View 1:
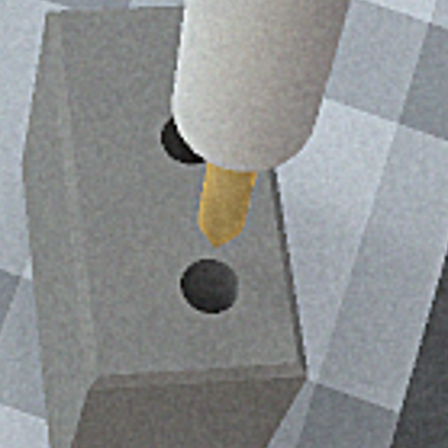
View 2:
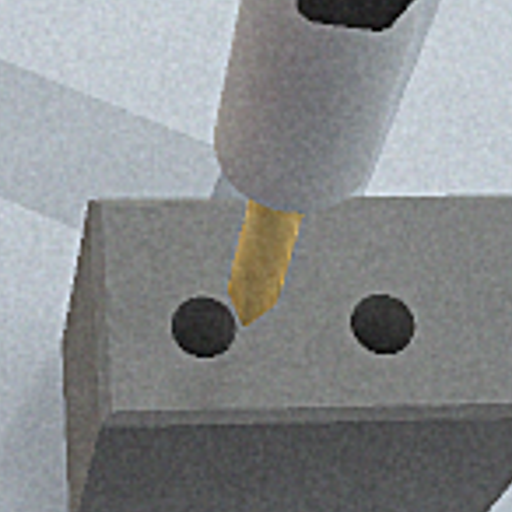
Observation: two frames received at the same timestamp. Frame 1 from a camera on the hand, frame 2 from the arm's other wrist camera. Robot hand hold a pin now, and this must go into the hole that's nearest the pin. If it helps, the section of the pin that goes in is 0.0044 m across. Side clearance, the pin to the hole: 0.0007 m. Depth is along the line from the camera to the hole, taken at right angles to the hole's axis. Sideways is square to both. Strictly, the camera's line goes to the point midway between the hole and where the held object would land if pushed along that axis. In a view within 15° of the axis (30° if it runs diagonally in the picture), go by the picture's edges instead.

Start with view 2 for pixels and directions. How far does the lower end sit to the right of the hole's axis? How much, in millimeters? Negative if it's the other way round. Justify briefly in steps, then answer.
Lower end at (245, 323), hole at (203, 327)
Gap along the axis ≈ 2.5 mm
Pushed straight in, it lands at (241, 333)
Its miss has a component of 37.0 px right
Scale that way ≈ 11.51 px/mm
Offset = 37.0 / 11.51 = 3.2 mm
Answer: +3.2

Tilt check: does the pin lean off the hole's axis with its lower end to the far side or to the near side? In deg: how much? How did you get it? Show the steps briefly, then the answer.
If it were straight, the pin would be seen about 22° from end-on
It's seen about 26° from end-on
Its upper end leans 26 - 22 = 4° to the far side, so its lower end points to the near side
Answer: Near side, 4°

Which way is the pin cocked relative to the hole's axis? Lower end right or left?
Right
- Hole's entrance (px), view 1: (209, 286)
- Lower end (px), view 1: (215, 245)
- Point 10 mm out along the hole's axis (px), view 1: (226, 245)
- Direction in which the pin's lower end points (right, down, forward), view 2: [-0.07, 0.51, 0.86]
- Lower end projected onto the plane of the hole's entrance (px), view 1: (212, 255)

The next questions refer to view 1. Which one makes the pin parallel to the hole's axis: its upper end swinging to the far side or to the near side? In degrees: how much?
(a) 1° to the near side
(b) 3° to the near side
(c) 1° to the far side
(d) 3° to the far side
d
